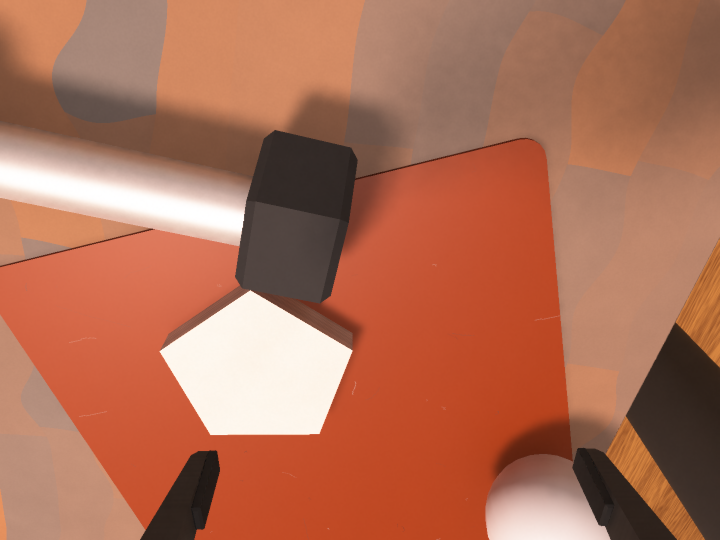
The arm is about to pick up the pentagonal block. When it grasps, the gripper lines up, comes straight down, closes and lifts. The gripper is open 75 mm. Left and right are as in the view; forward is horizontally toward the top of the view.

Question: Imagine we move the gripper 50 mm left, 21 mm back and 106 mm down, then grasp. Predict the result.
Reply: It slips out as the fingers close.
